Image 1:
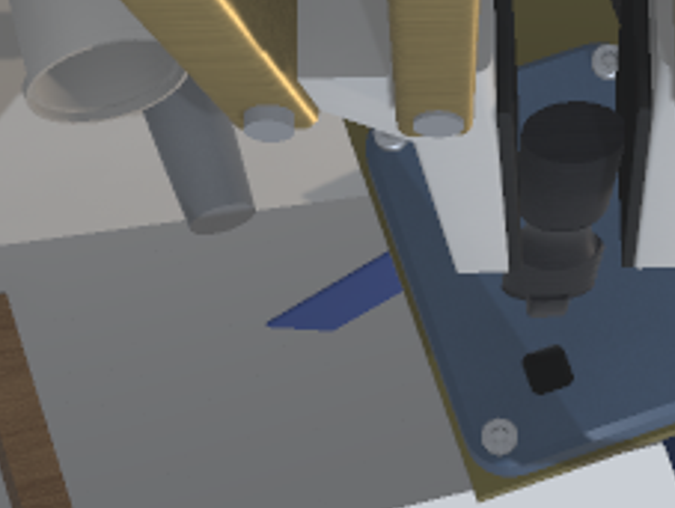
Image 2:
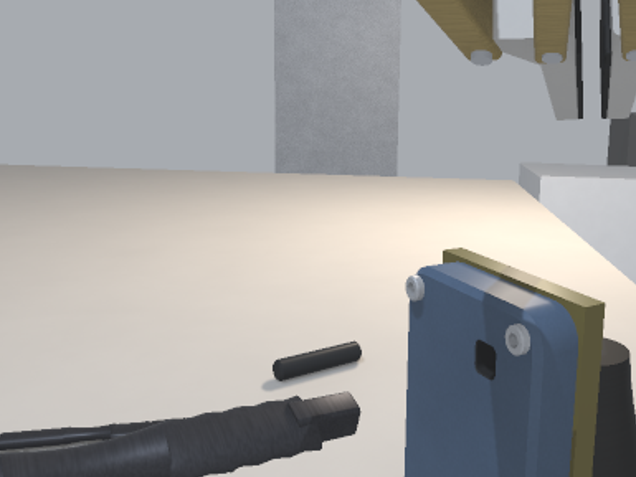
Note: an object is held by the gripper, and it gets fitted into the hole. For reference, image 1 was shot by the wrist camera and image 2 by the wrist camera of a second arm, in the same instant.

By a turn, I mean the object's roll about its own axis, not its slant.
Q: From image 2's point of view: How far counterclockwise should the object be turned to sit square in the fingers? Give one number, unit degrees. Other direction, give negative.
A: -2
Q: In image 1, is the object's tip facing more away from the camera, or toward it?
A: Away
